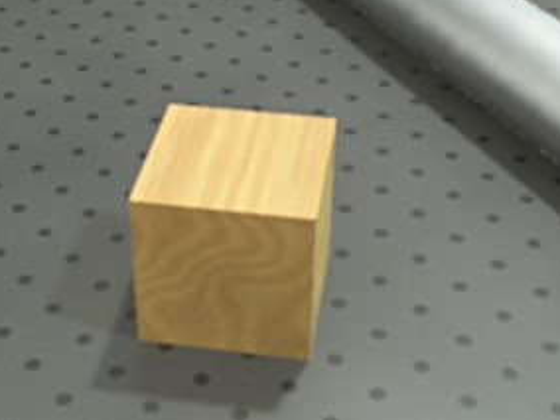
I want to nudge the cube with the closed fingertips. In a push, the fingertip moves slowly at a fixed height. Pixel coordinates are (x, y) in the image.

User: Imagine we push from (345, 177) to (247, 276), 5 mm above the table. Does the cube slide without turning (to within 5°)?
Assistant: No.
